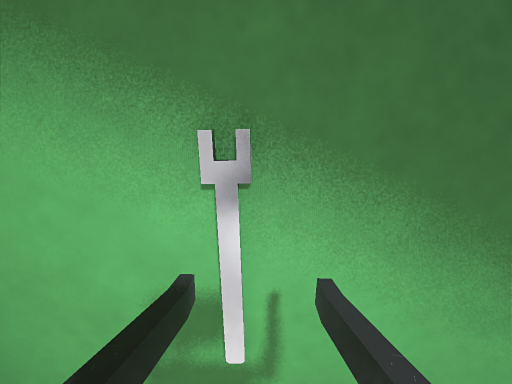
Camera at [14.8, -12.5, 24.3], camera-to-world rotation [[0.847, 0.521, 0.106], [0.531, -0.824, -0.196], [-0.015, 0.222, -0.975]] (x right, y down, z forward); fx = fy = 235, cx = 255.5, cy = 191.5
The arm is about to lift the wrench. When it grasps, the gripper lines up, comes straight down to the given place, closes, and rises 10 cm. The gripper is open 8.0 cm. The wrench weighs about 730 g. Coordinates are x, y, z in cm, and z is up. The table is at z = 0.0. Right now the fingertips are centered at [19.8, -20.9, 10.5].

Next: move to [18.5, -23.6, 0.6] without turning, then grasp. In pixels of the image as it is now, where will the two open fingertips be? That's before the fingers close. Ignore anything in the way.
[197, 244] and [270, 246]

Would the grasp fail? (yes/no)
no

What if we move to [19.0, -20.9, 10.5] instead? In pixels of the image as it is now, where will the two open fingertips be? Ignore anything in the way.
[185, 282] and [306, 285]

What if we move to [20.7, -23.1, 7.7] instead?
[201, 291] and [301, 295]

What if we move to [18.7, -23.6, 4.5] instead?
[188, 263] and [274, 265]

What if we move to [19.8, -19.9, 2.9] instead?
[220, 231] and [303, 234]

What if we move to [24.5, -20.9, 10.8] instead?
[254, 323] and [374, 326]

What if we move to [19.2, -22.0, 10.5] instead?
[179, 295] and [299, 299]

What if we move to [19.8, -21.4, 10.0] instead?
[193, 288] and [309, 292]

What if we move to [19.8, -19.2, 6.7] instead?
[217, 242] and [316, 245]
